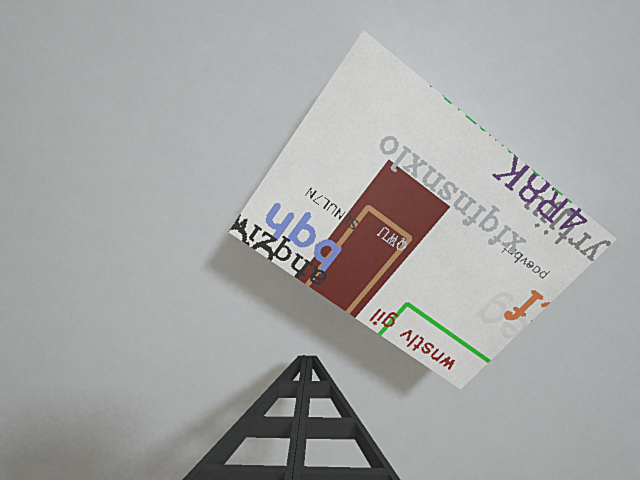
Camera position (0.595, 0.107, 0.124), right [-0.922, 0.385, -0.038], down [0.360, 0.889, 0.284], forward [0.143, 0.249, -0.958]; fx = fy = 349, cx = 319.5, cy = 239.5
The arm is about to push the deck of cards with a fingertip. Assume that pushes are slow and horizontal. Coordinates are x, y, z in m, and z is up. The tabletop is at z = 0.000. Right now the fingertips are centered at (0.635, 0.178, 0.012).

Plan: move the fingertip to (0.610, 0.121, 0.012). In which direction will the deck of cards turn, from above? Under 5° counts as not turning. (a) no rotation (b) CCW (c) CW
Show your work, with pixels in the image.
The push goes from (307, 361) to (308, 198).
In the image, it goes mostly up.
The center of mass is at (412, 227).
The push's line passes left of the center of mass.
Pushing up, left of the center of mass, turns it clockwise.
Answer: c

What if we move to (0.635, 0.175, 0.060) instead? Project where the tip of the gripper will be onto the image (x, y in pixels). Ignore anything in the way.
(288, 475)

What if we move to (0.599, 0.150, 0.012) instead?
(371, 263)

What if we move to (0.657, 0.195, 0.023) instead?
(266, 436)
